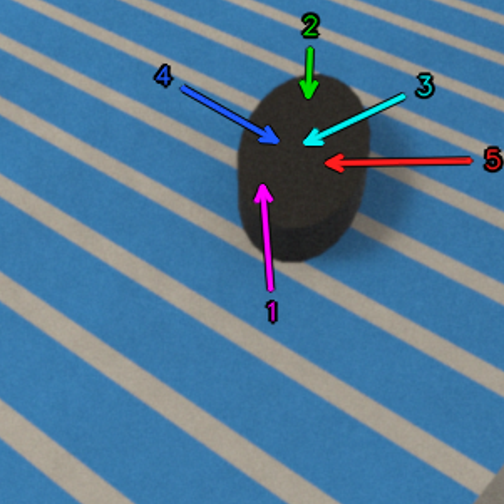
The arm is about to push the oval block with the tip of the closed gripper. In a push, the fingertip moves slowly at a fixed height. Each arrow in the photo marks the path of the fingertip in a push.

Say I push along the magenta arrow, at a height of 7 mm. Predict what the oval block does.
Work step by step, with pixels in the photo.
The push goes from (270, 289) to (262, 186).
In the photo, it goes mostly up.
The center of mass is at (304, 160).
The push's line passes left of the center of mass.
Pushing up, left of the center of mass, turns it clockwise.
Answer: It slides, and turns clockwise by about 25° (seen from above).
